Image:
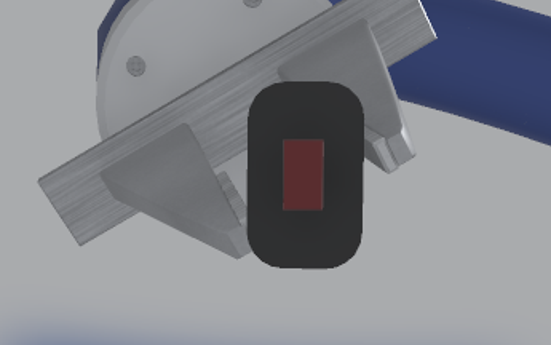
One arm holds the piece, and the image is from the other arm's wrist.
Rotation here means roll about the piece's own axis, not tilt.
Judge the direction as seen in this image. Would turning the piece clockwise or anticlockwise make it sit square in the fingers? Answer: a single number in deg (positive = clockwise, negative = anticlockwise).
-31
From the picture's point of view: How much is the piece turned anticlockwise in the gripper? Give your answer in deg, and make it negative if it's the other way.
-31
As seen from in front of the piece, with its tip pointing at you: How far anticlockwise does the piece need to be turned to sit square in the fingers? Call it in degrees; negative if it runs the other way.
31
